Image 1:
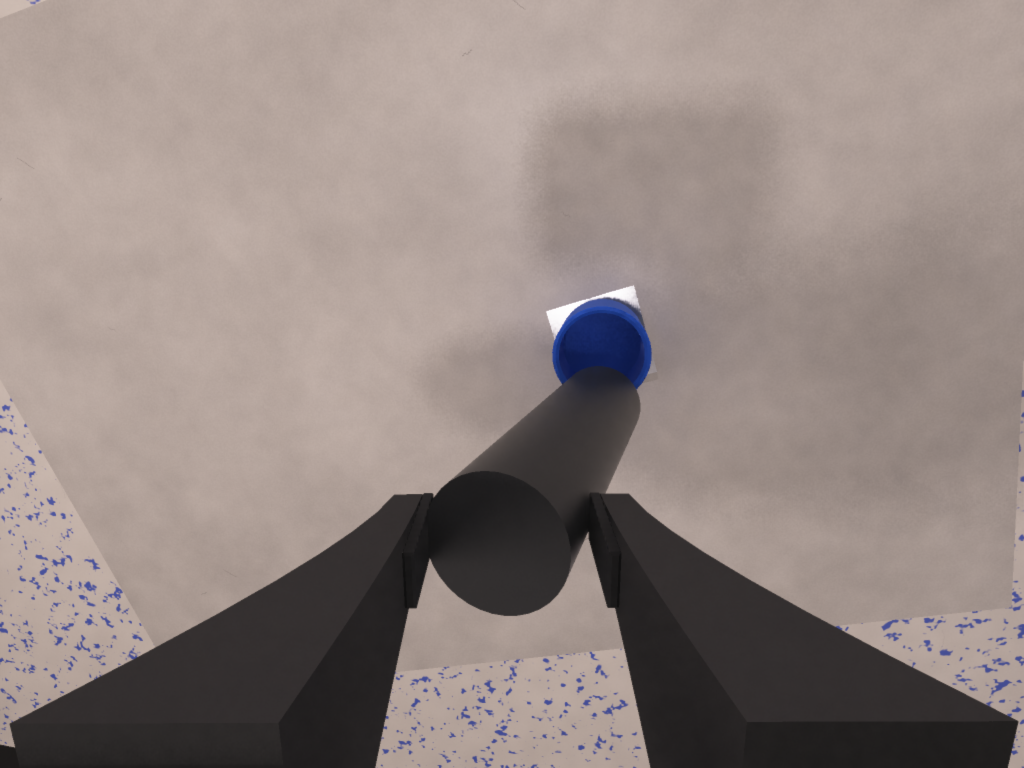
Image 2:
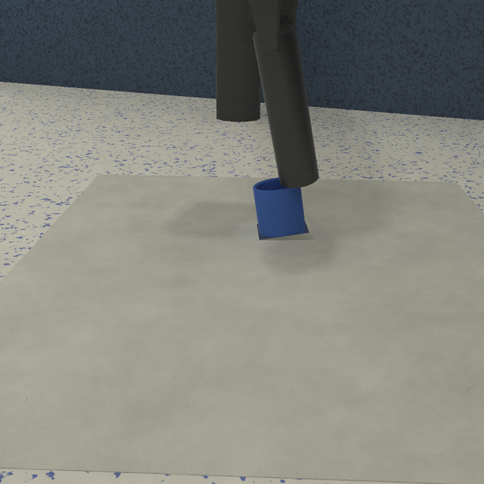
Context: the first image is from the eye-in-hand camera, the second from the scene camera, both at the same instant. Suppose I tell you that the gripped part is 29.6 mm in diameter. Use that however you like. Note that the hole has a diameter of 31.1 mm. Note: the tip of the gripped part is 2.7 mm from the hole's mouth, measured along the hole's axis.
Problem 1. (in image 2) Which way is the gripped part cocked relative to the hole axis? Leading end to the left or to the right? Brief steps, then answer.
Leading end at (299, 178)
50 mm back along its center line: (288, 115)
If it were straight, that would be at (291, 112)
The difference has a component of 3.2 px to the left
At about 1.4 px/mm, that's 3.2 / 1.4 = 2.3 mm
Its rear end leans asin(2.3 / 50) = 3° that way, so its leading end points to the right
So: Right

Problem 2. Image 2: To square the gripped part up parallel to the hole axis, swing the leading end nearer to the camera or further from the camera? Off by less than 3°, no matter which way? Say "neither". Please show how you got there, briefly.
If it were straight, the gripped part would be seen about 74° from end-on
It's seen about 65° from end-on
Its rear end leans 74 - 65 = 9° nearer to the camera, so its leading end points further from the camera
So: Nearer

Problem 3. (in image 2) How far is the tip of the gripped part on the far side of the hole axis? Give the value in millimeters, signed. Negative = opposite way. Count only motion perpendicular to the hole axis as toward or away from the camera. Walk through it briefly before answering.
Leading end at (299, 178), hole at (276, 183)
Gap along the axis ≈ 2.7 mm
Pushed straight in, it lands at (299, 182)
Its miss has a component of 1.6 px nearer to the camera
Scale that way ≈ 0.36 px/mm
Offset = 1.6 / 0.36 = 4.4 mm
So: -4.4

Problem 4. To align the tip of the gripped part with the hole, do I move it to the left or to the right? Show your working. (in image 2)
Leading end at (299, 178), hole at (276, 183)
Gap along the axis ≈ 2.7 mm
Pushed straight in, it lands at (299, 182)
Its miss has a component of 23.4 px to the right
Scale that way ≈ 1.34 px/mm
Offset = 23.4 / 1.34 = 17.5 mm
So: Left
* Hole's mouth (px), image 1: (601, 355)
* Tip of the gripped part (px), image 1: (599, 405)
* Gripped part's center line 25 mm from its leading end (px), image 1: (585, 423)
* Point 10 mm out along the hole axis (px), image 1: (601, 360)
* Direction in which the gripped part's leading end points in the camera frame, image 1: [0.33, -0.20, 0.92]
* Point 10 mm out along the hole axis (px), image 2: (274, 171)
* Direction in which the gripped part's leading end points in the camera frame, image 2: [0.19, 0.85, 0.49]
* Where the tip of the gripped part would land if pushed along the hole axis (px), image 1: (599, 403)
